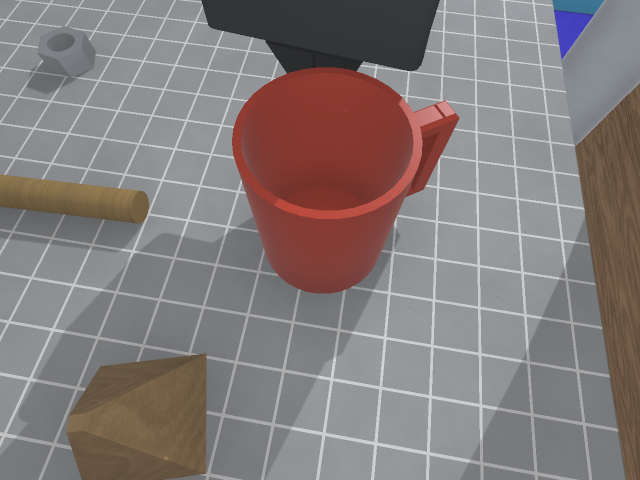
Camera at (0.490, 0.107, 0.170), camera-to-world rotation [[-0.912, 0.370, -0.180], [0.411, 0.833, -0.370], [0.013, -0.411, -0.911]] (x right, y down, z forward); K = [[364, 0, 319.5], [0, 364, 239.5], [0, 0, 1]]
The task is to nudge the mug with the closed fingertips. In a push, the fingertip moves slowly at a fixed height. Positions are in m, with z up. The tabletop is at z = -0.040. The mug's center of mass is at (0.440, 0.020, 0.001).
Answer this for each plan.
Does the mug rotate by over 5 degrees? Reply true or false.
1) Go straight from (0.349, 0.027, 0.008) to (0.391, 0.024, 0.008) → false
